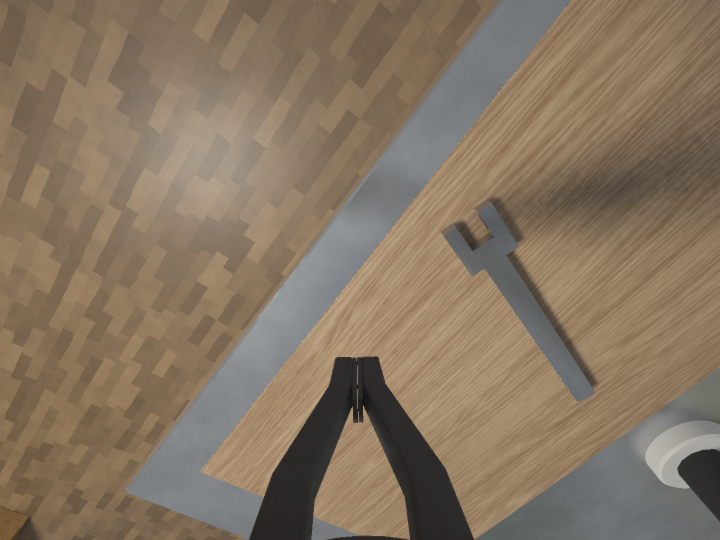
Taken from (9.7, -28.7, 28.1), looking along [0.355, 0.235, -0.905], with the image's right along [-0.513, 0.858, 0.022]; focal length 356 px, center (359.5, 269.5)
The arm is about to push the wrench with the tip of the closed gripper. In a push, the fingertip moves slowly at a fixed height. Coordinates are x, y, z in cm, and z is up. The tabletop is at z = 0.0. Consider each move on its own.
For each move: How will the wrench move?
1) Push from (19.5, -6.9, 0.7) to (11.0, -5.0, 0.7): It slides, and turns counterclockwise by about 35° (seen from above).
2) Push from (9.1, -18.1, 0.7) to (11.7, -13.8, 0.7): It slides along with almost no turn.
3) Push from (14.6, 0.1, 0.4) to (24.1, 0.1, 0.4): It slides, and turns clockwise by about 25° (seen from above).
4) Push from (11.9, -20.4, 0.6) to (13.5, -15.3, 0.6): It slides along with almost no turn.
